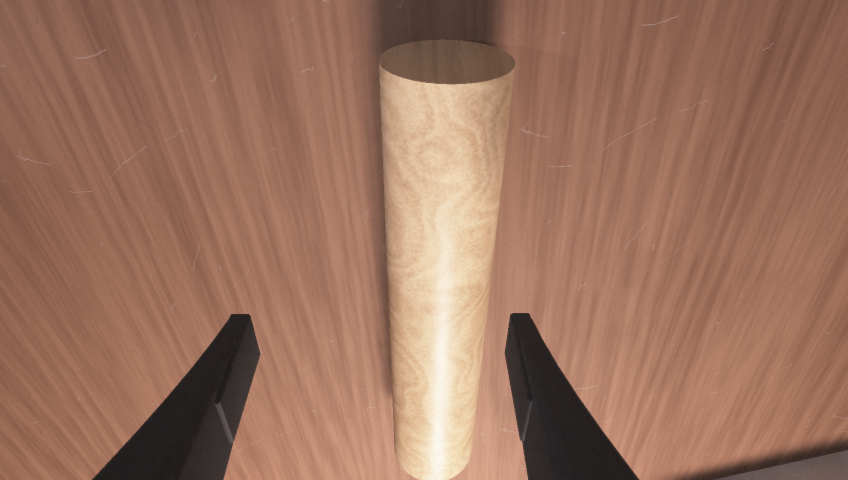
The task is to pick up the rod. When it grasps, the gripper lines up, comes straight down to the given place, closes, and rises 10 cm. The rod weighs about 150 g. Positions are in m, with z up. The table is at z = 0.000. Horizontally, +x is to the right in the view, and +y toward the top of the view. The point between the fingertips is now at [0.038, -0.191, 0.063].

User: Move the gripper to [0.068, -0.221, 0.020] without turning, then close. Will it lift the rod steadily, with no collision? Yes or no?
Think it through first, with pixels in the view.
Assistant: Open fingertips: [370, 306] and [558, 305]
Their height above the table: 0.020 m
Way in: clear.
The fingers overlap it by 0.020 m from their tips.
Width at the pads: 0.038 m
Once gripped, the pads press on it head-on.
Weight: about 150 g
Center of mass: [438, 305], 0.000 m horizontally from the middle of where it's gripped
The pads can hold that.
Answer: Yes

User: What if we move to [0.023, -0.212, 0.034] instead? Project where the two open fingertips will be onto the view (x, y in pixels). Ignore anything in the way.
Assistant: [244, 315] and [450, 314]

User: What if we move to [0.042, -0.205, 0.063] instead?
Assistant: [275, 363] and [514, 362]
